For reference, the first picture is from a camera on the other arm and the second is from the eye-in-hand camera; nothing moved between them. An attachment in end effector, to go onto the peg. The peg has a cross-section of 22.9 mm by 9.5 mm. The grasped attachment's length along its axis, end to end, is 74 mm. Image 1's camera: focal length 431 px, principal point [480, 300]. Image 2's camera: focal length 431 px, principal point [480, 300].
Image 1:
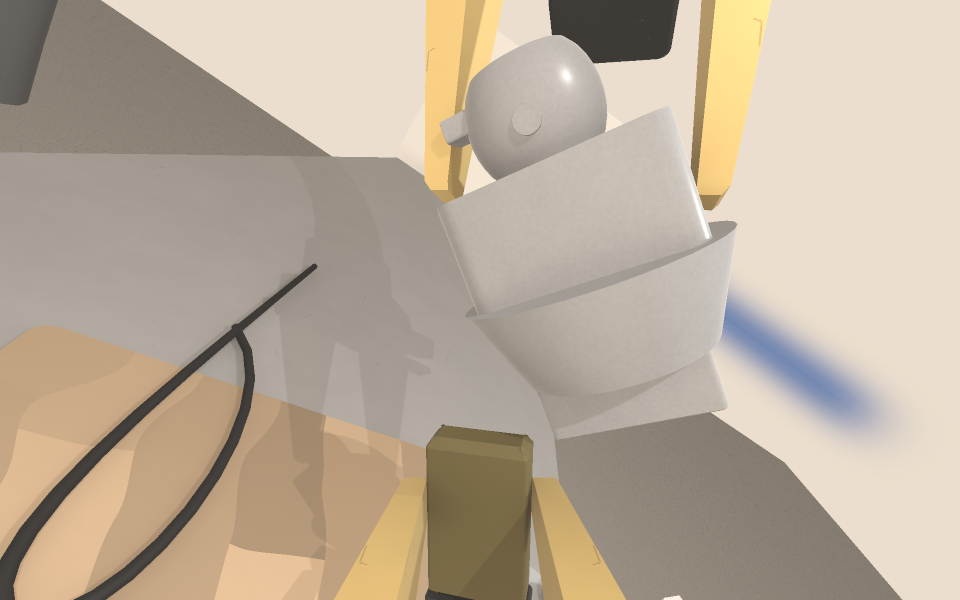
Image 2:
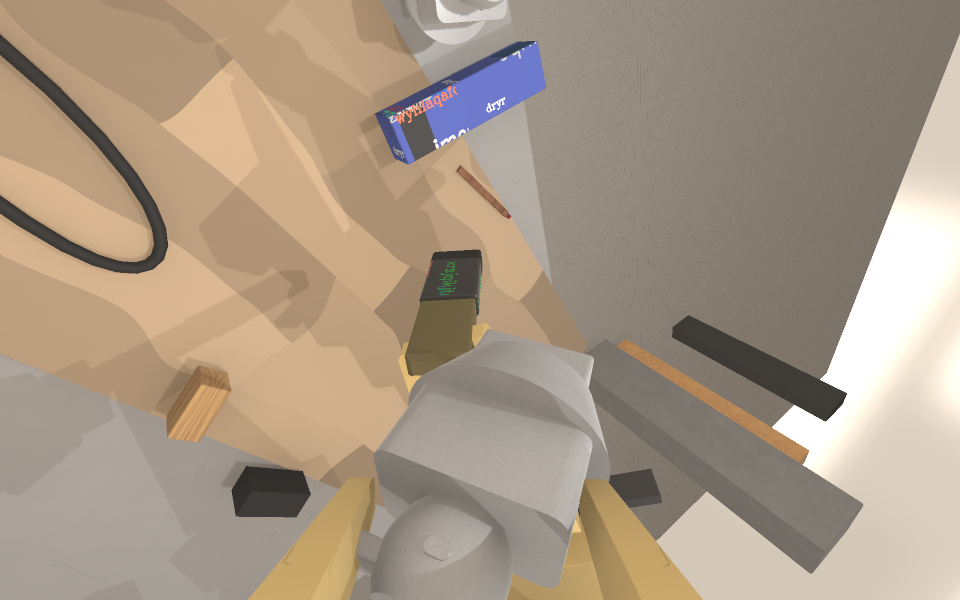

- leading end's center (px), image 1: [634, 402]
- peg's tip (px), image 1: [480, 435]
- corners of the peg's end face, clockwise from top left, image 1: [442, 423], [528, 433], [523, 449], [431, 437]
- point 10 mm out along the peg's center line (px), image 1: [480, 393]
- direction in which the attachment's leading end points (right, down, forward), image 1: [0.36, 0.93, 0.12]
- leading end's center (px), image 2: [535, 366]
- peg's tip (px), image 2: [438, 367]
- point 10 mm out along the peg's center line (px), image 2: [434, 387]
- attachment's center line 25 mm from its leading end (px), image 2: [508, 425]
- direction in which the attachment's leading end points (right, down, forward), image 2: [0.39, -0.52, 0.76]
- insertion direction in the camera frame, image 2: [0.03, -0.51, 0.86]
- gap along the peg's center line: 8.8 mm
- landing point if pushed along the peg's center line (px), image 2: [533, 349]
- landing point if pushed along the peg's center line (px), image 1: [632, 440]
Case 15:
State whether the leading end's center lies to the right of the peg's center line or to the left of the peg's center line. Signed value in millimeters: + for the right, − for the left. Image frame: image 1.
33.0
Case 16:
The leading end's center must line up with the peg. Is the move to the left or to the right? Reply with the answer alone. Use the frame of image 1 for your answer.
left
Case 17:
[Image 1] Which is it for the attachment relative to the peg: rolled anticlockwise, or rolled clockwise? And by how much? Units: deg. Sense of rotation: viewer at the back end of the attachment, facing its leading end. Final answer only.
clockwise, 5 deg
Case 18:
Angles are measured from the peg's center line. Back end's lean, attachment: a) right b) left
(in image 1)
b
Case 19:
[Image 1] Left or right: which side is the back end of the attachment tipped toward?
Left
